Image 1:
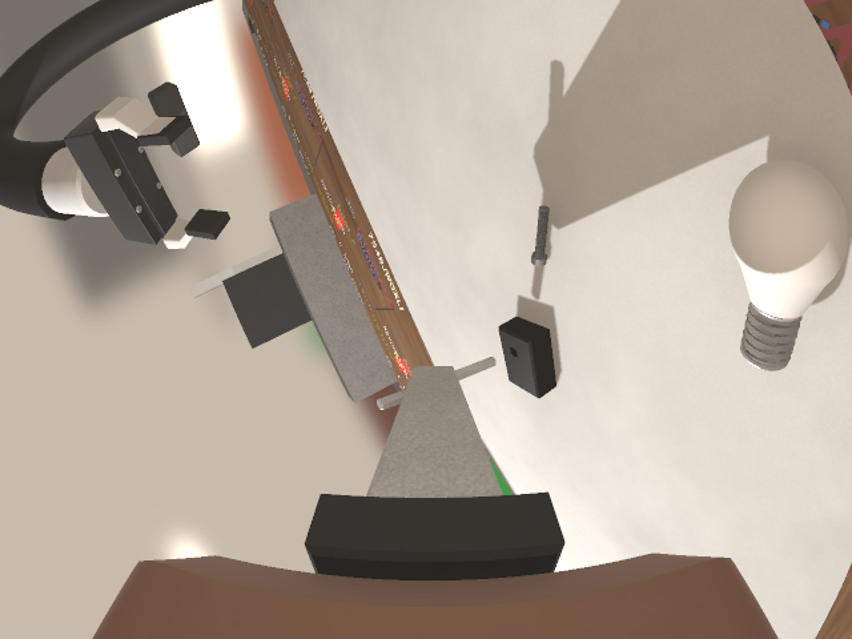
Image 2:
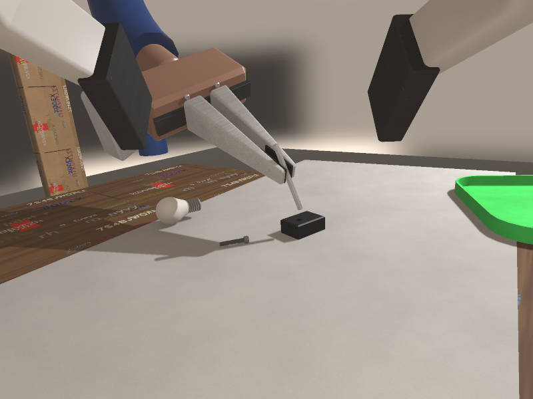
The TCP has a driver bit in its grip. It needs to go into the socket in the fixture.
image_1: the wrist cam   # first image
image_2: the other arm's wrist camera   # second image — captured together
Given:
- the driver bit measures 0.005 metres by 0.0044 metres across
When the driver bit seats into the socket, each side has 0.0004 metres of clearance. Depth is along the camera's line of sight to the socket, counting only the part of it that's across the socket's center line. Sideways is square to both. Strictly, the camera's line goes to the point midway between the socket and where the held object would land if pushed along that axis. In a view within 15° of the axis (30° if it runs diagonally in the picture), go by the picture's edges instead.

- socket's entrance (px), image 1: [513, 352]
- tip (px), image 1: [493, 361]
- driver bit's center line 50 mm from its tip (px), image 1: [401, 396]
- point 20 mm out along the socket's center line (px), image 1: [479, 372]
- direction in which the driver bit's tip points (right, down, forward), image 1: [0.80, -0.21, 0.56]
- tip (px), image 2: [300, 208]
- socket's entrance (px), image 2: [298, 219]
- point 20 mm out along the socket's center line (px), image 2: [298, 197]
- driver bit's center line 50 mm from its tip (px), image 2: [279, 155]
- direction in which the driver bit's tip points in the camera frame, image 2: [0.37, 0.88, 0.31]
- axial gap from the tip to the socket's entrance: 10.6 mm
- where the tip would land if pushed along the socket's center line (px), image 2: [300, 220]
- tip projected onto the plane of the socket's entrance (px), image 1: [510, 350]
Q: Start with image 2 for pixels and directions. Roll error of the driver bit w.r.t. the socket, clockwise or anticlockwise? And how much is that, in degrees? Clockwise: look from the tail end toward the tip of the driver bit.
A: Can't tell exactly from this view: probably between 29 degrees clockwise and 11 degrees anticlockwise. I'd look again from closer, or from another side.
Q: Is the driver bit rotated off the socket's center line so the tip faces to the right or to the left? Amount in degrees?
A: right, 18 degrees
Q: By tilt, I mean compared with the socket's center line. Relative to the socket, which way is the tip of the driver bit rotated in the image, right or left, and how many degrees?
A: Right, 18 degrees
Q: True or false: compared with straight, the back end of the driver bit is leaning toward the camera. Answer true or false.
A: true
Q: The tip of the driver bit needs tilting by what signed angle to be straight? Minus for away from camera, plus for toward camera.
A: +4°
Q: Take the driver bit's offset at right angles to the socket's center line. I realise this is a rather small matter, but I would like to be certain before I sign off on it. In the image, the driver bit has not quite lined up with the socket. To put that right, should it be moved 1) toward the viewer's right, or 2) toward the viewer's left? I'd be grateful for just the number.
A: 2
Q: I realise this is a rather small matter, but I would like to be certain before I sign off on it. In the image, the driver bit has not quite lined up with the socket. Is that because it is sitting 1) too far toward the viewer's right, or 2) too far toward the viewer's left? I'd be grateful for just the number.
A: 1
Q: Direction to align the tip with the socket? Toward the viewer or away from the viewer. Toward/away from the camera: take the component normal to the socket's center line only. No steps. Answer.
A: away
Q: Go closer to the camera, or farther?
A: Farther.
